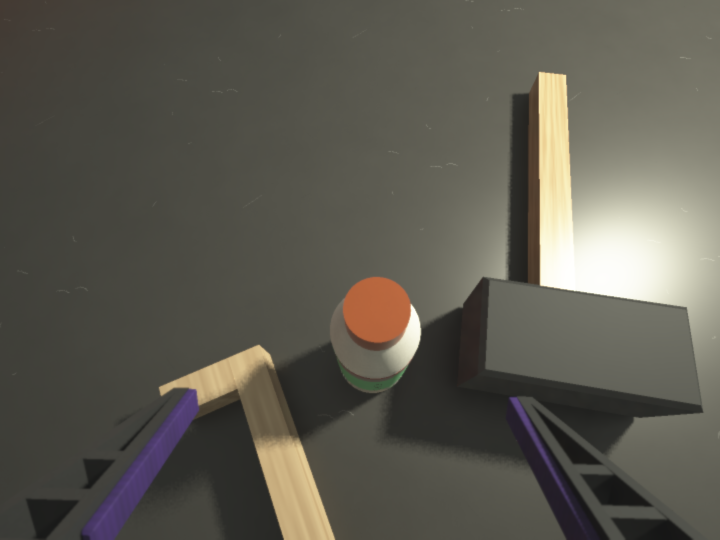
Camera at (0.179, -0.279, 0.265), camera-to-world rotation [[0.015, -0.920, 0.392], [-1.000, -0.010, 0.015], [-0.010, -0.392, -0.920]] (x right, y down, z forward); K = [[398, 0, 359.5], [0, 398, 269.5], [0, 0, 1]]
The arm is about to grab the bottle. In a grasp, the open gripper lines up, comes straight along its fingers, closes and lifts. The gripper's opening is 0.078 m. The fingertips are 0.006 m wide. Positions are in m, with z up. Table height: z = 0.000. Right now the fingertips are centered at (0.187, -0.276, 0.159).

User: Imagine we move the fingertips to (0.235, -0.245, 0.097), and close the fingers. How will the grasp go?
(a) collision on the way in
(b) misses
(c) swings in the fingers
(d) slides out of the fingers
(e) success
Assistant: a
